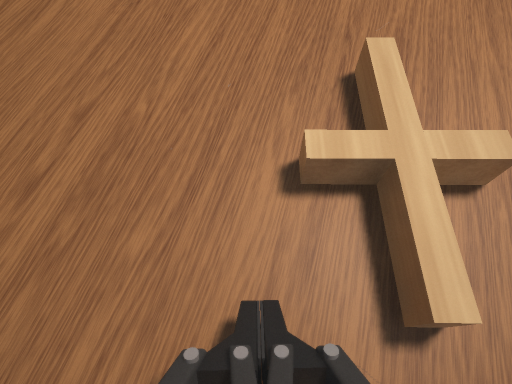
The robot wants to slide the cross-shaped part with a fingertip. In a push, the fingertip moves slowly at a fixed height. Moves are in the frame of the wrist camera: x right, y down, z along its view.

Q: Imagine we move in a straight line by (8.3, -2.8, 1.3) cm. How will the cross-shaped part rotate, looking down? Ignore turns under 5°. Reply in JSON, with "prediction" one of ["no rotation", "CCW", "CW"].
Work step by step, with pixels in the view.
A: The push goes from (260, 321) to (445, 245).
In the view, it goes mostly right.
The center of mass is at (398, 158). Projected to the push's height, it's at (395, 162).
The push's line passes below the center of mass.
Pushing right, below the center of mass, turns it counterclockwise.
Answer: {"prediction": "CCW"}

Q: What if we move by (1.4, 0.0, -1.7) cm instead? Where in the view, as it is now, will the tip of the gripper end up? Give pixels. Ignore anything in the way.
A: (302, 343)

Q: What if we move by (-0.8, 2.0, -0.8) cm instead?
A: (240, 383)
